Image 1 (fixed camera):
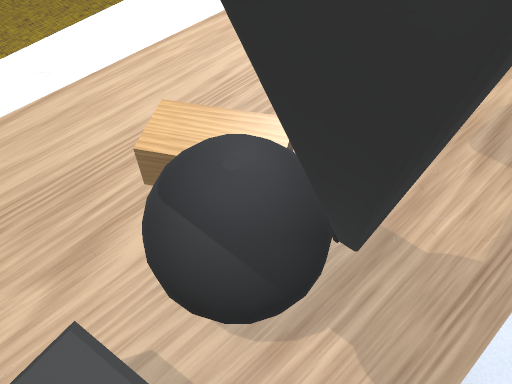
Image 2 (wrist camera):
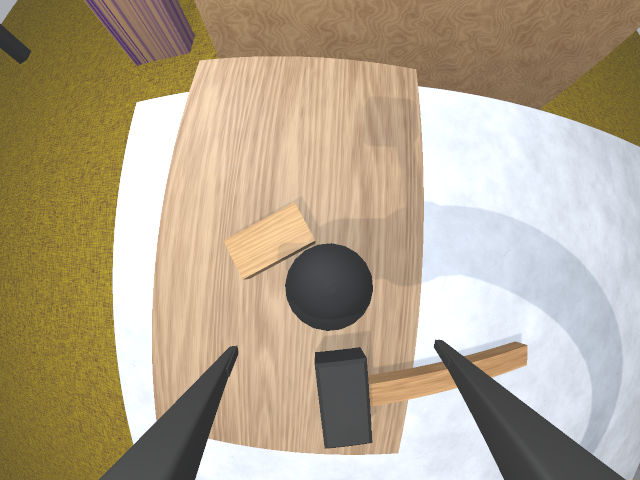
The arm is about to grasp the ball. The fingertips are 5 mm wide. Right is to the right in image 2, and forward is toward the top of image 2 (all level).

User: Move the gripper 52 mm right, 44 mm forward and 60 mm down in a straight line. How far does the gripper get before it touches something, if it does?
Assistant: About 70 mm
